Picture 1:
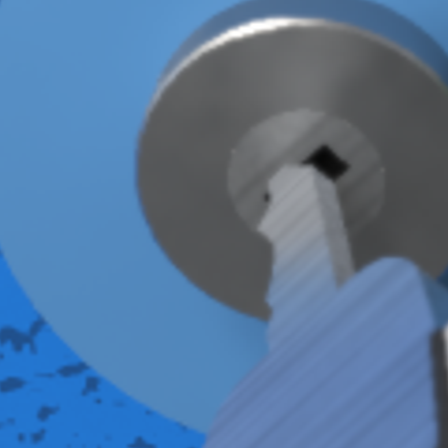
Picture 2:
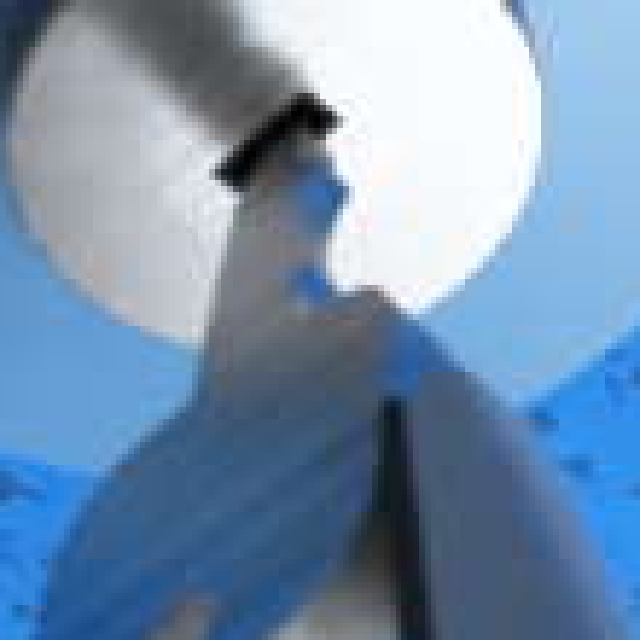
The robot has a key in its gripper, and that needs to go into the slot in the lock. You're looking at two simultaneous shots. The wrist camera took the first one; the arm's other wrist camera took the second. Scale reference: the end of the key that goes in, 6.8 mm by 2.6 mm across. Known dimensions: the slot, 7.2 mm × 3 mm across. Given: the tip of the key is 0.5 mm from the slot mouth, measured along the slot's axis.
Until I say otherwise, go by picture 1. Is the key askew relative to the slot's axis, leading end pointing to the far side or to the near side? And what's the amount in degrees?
near side, 2 deg

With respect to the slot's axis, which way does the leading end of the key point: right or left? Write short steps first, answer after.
Leading end at (288, 182)
30 mm back along its center line: (335, 433)
If it were straight, that would be at (241, 409)
The difference has a component of 96.2 px right
At about 15.86 px/mm, that's 96.2 / 15.86 = 6.1 mm
Its back end leans asin(6.1 / 30) = 12° that way, so its leading end points left
So: left

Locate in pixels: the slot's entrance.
(306, 182)

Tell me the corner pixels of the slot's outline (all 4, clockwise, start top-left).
(262, 197), (324, 142), (351, 167), (289, 221)

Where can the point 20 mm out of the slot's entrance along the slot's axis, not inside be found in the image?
(281, 319)

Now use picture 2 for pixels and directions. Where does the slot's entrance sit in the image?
(277, 145)

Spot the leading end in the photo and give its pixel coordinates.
(305, 152)

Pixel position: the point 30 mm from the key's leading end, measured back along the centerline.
(232, 543)

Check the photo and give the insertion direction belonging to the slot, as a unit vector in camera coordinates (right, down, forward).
[-0.07, -0.50, 0.86]

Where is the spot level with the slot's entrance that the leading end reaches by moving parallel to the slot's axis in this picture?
(304, 147)

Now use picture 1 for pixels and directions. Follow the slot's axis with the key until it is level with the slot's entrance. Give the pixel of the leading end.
(289, 179)
